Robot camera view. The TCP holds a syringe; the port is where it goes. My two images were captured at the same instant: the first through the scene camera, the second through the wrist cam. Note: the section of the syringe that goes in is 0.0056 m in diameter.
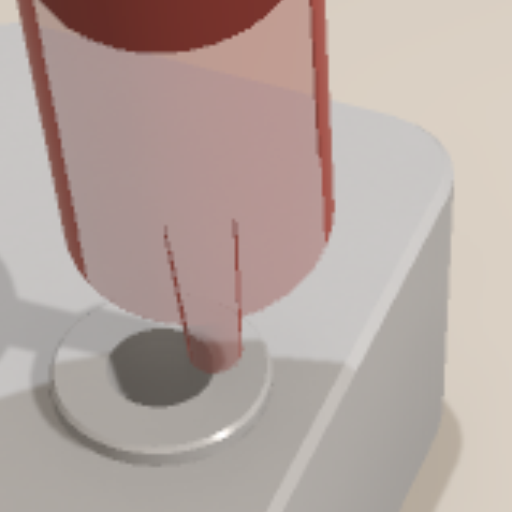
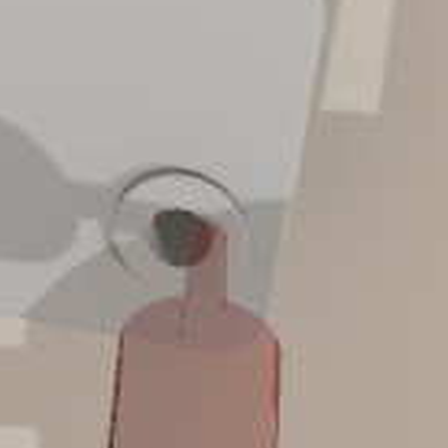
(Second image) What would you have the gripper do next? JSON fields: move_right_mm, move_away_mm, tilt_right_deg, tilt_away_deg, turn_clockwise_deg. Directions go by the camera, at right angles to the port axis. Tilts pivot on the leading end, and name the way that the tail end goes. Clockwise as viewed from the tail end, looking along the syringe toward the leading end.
{"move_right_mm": -3.9, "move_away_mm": 2.4, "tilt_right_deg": -3, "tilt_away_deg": -12, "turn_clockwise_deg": 0}
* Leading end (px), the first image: (215,350)
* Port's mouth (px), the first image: (160,367)
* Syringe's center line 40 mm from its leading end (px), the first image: (178,49)
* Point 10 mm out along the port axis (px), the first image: (155,280)
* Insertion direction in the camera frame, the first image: [0.02, 0.70, 0.71]
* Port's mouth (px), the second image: (179,238)
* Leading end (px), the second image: (209,234)
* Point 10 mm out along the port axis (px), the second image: (171,281)
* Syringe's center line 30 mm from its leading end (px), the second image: (196,412)
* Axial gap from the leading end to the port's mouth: 1.3 mm
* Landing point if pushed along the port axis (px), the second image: (210,229)
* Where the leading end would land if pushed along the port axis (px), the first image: (215,361)
